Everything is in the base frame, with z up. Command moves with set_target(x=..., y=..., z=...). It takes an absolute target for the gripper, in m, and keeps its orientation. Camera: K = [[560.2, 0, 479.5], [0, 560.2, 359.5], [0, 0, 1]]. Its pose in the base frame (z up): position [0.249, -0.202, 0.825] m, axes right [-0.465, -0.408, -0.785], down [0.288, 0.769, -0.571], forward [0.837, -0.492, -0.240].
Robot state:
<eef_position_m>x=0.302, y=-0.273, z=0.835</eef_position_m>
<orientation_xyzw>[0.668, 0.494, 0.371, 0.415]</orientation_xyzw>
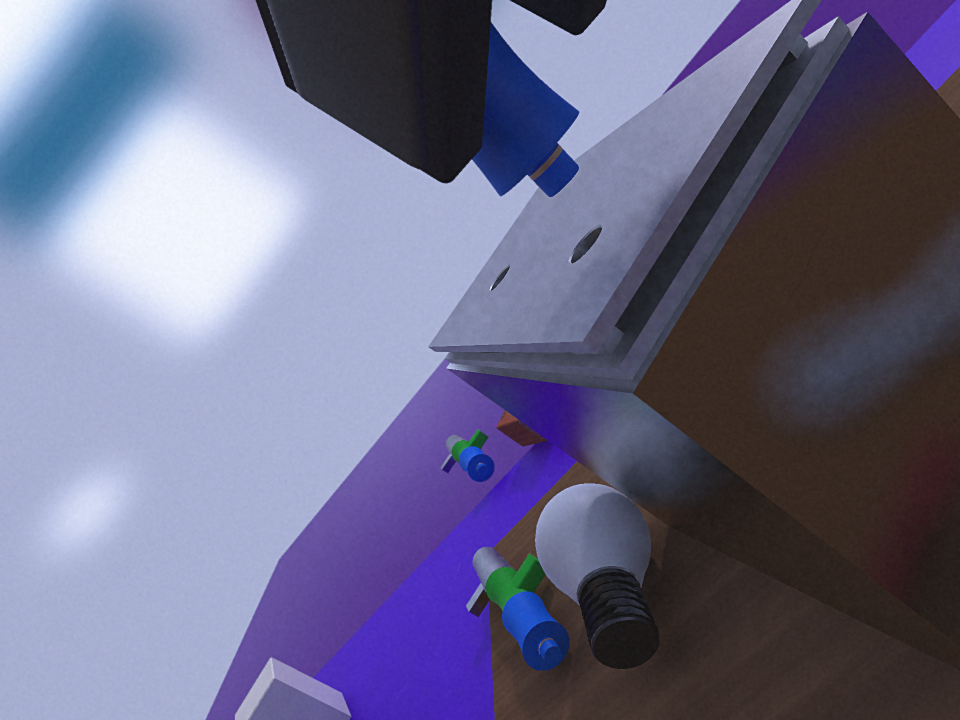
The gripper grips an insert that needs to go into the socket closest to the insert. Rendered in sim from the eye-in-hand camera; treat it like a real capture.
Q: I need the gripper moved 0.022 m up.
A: set_target(x=0.302, y=-0.273, z=0.857)
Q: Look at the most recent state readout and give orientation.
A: [0.668, 0.494, 0.371, 0.415]
